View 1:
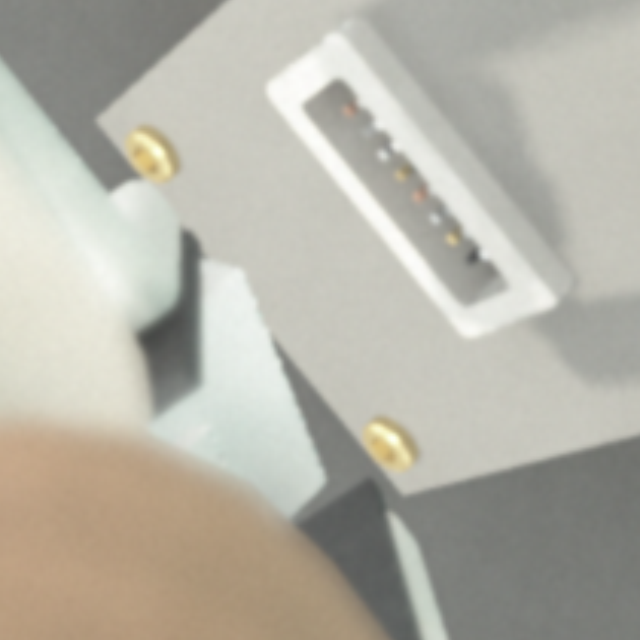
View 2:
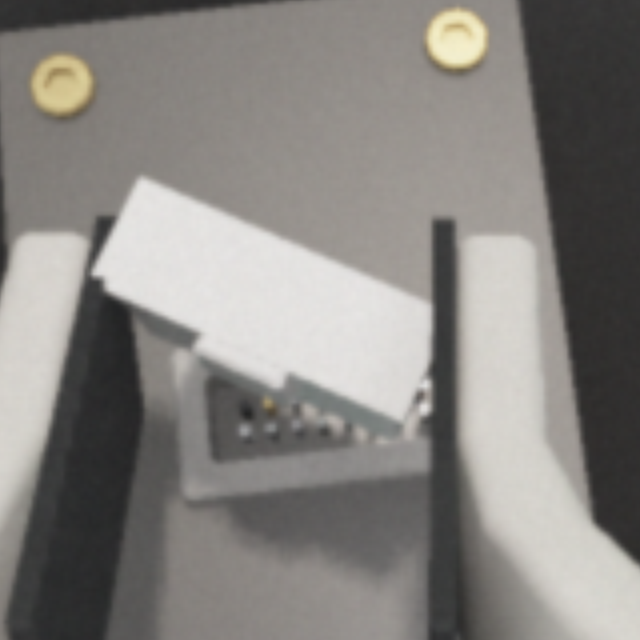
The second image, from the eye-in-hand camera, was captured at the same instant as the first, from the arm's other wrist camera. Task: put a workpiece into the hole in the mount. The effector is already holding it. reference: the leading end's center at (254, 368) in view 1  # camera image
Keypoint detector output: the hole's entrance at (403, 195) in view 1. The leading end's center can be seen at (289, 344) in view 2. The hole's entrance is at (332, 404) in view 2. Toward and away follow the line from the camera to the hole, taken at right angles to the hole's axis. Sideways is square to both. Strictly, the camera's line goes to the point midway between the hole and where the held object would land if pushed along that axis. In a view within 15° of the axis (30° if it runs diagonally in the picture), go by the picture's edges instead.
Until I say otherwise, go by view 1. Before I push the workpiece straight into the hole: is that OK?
Not yet. Roll the workpiece 31 degrees anticlockwise, as seen from its rear end. Shift the workpiece 1.7 mm toward the top of the picture and 2.1 mm nearer to the camera. Then slide it straight in.

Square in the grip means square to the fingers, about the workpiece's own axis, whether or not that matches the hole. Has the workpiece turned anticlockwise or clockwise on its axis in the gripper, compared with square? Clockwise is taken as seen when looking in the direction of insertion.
clockwise
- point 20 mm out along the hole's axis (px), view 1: (219, 367)
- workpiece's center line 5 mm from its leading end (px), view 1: (206, 413)
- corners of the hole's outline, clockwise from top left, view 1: (296, 105), (340, 73), (514, 288), (462, 310)
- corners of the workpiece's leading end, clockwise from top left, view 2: (184, 247), (434, 357), (396, 444), (143, 331)
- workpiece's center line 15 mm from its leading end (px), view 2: (272, 305)
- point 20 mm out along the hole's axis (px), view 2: (318, 359)
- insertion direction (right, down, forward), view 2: [-0.01, 0.28, 0.96]
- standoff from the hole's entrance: 17.1 mm
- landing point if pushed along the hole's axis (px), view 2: (304, 384)
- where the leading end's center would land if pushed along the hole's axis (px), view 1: (408, 222)
